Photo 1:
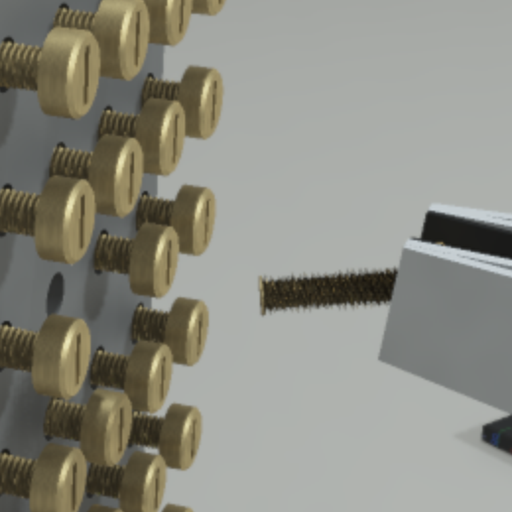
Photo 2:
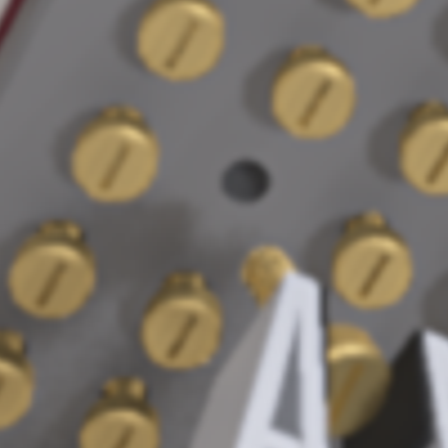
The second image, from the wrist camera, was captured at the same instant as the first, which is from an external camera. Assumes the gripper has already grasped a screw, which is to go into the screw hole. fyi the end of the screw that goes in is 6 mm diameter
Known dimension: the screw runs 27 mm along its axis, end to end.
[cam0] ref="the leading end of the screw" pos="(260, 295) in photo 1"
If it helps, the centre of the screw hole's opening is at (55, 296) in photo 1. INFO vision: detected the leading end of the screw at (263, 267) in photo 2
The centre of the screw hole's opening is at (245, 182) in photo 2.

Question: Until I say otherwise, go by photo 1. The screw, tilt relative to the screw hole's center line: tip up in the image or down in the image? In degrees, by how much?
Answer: Down, 14°
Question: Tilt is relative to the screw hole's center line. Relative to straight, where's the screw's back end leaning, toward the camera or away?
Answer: It's leaning away from the camera.
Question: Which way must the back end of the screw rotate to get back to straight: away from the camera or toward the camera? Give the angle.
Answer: Toward the camera, 12°
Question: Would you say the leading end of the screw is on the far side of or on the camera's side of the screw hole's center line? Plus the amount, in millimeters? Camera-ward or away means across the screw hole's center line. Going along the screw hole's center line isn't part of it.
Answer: Camera's side, 3.3 mm
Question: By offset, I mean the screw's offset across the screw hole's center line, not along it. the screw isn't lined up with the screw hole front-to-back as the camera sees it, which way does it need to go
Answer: back, away from the camera
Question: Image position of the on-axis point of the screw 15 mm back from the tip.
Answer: (365, 288)
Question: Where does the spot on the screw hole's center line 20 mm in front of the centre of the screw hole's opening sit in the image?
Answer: (182, 318)
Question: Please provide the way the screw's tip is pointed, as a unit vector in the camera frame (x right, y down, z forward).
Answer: [-0.99, 0.06, 0.10]
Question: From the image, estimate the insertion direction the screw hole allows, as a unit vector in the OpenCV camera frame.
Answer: [-0.94, -0.18, 0.28]
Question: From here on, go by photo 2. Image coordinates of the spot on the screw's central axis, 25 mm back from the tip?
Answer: (338, 386)
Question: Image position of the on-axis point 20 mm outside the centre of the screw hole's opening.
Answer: (247, 257)
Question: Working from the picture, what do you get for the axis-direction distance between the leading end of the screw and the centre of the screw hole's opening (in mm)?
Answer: 31.6 mm
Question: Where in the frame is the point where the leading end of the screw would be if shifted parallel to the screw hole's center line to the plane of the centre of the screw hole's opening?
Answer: (258, 146)
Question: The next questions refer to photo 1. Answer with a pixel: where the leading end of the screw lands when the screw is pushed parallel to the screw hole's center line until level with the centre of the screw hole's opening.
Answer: (53, 261)
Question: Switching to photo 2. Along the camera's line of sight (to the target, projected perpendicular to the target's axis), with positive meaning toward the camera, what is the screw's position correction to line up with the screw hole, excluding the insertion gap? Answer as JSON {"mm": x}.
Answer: {"mm": -5.7}
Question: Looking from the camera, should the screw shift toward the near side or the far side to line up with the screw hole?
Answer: Far side
